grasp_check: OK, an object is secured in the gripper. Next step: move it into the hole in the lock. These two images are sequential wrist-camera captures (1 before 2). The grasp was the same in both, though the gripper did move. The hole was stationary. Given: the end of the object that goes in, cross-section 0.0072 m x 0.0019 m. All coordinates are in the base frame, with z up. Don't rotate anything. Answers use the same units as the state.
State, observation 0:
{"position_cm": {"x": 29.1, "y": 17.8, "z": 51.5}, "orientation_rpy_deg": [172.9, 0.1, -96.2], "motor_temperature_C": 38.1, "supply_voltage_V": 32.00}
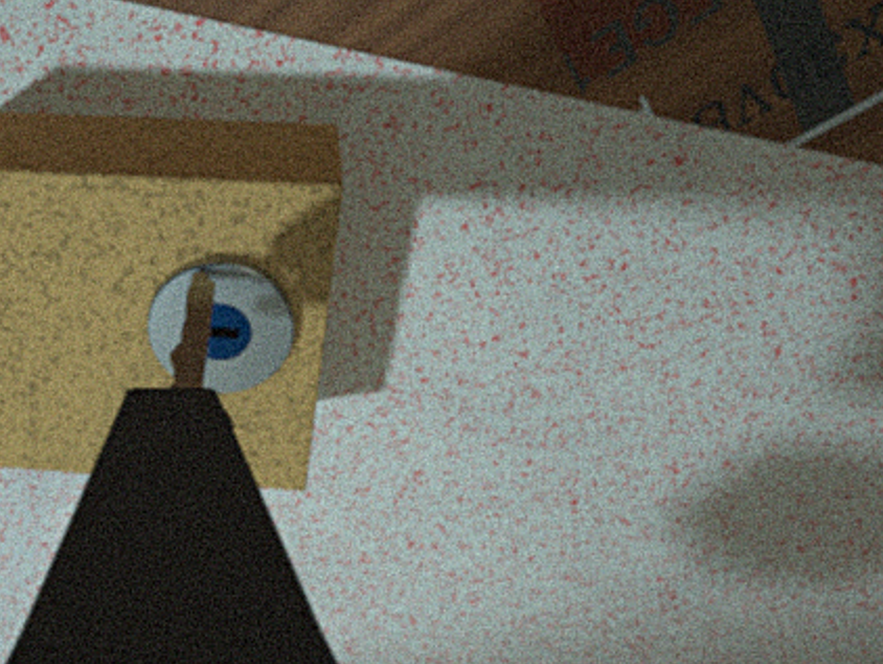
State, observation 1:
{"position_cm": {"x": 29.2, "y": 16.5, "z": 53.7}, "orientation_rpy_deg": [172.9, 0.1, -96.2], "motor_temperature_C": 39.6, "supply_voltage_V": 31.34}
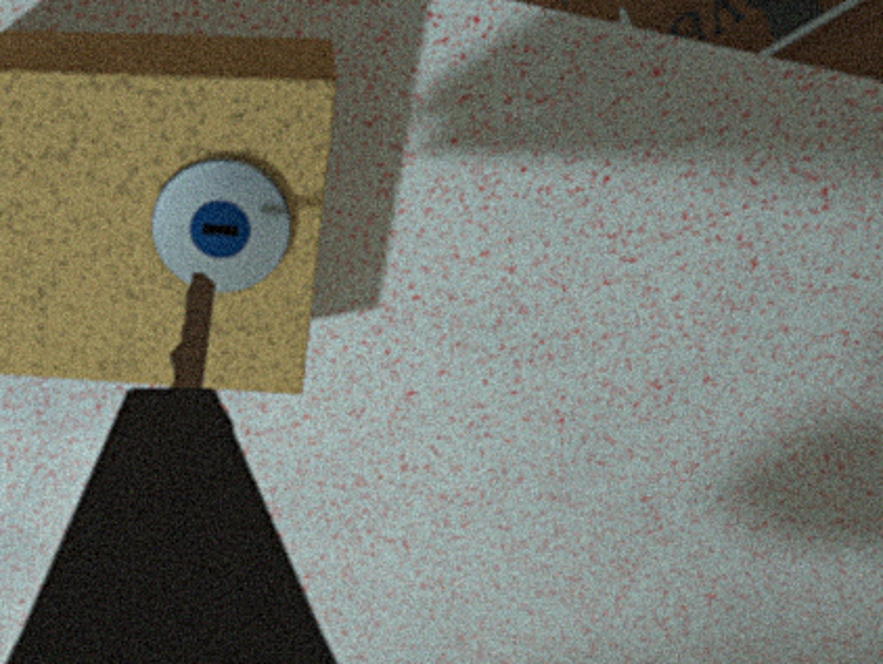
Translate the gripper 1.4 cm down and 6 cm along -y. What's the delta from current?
{"x": 0.0, "y": -6.0, "z": -1.4}
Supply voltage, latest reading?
31.34 V
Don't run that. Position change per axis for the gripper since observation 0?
{"x": 0.1, "y": -1.3, "z": 2.2}
